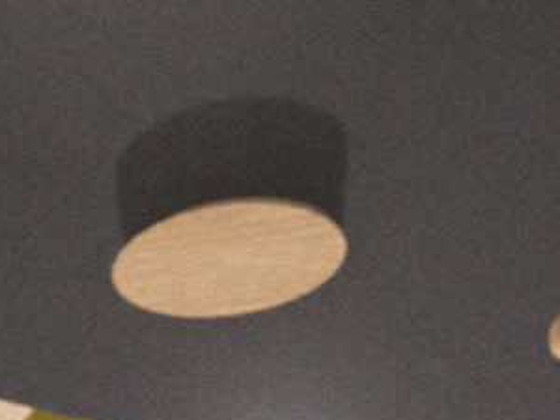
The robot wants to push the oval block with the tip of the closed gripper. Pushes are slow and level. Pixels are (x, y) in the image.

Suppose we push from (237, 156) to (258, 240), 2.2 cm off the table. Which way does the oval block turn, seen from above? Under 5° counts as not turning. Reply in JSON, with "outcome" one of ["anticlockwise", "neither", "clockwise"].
{"outcome": "clockwise"}
